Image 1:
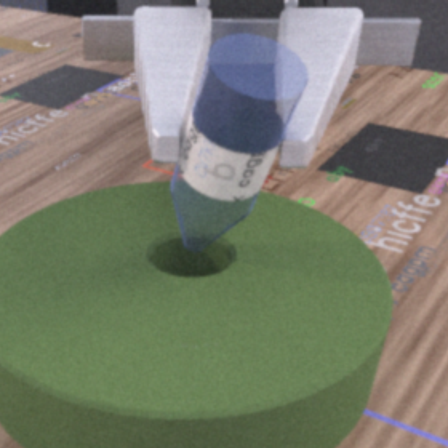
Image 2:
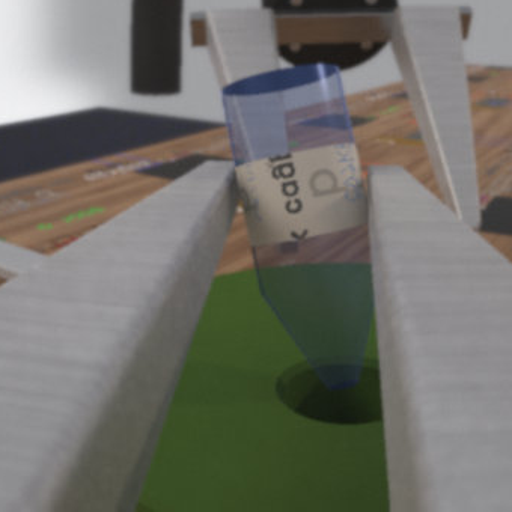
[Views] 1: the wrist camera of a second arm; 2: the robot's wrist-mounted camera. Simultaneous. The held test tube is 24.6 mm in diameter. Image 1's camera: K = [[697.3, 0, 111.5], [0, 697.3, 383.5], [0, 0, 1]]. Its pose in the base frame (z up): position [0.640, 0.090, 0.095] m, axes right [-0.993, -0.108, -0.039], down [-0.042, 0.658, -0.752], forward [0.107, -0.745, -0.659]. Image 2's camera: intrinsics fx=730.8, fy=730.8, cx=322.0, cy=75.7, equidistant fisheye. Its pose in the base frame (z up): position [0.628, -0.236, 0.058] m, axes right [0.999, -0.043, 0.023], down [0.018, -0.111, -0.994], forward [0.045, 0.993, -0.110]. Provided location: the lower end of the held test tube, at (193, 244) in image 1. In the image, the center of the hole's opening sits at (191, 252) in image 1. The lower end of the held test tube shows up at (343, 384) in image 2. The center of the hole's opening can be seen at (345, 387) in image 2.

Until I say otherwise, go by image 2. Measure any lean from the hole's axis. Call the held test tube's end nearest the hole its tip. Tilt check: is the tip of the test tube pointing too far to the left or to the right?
right

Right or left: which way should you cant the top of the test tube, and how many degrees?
Right, 13.7 degrees

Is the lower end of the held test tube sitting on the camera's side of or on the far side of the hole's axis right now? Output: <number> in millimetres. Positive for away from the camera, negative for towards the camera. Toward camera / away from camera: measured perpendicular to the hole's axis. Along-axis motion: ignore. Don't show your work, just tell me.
-2.0

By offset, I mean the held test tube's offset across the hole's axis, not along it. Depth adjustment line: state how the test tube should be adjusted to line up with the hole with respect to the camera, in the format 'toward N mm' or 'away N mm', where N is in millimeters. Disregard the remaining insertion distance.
away 2.0 mm

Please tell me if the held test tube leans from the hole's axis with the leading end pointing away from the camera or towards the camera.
towards

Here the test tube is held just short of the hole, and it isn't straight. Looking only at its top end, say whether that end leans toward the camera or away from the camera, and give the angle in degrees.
Away from the camera, 16.0°

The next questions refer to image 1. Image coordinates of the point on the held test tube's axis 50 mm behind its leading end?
(241, 112)

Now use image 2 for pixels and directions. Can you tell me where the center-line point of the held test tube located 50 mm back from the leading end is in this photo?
(292, 145)

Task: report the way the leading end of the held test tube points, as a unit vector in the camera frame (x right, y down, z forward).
[0.20, 0.96, -0.17]

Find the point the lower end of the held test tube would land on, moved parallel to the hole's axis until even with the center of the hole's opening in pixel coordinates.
(342, 392)

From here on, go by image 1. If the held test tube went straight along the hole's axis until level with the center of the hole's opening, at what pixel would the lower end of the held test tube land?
(193, 249)

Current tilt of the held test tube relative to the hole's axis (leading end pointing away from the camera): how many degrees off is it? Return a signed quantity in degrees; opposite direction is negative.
17.2
